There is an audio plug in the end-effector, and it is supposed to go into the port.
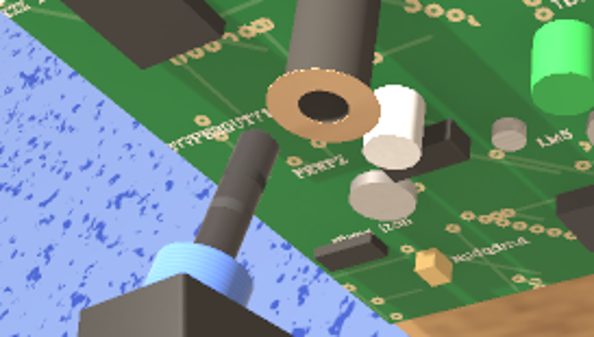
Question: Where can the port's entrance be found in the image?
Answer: [323, 106]
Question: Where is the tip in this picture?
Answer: [261, 139]
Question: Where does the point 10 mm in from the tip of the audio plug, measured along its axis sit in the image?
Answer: [222, 233]
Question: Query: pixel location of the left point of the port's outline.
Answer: [298, 102]
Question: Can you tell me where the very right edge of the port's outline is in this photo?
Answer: [349, 111]
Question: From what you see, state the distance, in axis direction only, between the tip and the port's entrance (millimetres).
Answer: 1 mm
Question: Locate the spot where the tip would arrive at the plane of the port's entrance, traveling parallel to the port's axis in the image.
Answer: [263, 126]
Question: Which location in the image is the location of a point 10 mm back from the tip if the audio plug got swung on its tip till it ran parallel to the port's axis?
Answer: [243, 240]
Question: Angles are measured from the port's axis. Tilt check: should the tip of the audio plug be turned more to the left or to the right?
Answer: left
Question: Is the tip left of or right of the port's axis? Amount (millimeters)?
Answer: left, 5 mm
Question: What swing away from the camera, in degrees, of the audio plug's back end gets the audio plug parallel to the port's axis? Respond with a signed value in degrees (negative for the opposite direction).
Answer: 2
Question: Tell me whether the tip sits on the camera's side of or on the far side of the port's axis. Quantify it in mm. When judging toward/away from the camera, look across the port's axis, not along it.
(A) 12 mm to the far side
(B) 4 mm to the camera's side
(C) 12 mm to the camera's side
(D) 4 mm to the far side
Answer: D
